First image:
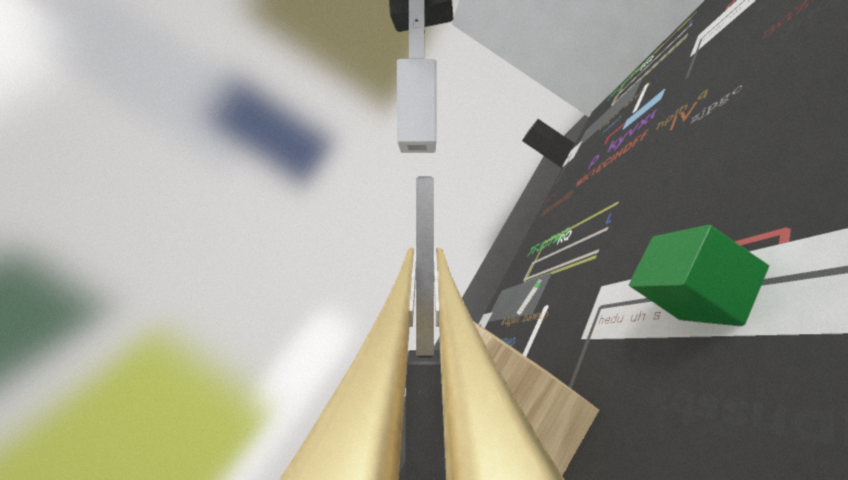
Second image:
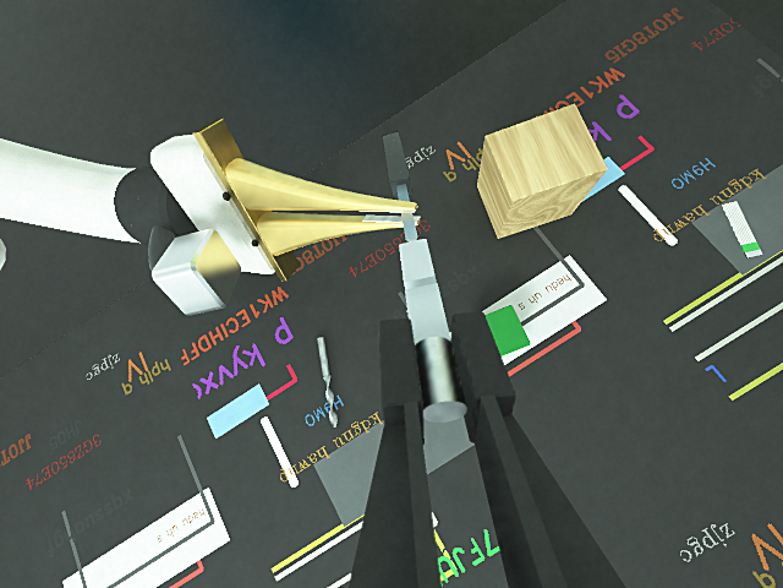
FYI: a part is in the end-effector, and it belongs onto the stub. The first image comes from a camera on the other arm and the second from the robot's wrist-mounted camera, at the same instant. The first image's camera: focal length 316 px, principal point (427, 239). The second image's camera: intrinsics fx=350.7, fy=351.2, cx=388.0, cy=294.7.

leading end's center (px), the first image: (417, 147)
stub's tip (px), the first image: (425, 177)
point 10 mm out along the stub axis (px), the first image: (425, 145)
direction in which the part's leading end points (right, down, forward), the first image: [0.00, 1.00, 0.00]
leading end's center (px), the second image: (414, 252)
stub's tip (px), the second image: (413, 244)
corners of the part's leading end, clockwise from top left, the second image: (398, 244), (426, 237), (430, 259), (404, 265)
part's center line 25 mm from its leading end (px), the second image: (422, 291)
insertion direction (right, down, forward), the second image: [-0.06, -0.68, 0.73]
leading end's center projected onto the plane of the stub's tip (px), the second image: (412, 239)
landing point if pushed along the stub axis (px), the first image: (417, 177)

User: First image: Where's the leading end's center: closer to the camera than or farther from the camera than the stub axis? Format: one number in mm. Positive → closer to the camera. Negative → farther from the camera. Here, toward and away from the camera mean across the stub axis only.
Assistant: -0.2

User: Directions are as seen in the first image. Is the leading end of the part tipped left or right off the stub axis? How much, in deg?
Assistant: 0°

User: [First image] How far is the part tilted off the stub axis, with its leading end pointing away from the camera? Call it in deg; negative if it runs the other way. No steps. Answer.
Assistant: +1

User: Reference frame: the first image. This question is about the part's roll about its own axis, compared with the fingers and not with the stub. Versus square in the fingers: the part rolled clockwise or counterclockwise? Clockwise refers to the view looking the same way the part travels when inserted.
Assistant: counterclockwise
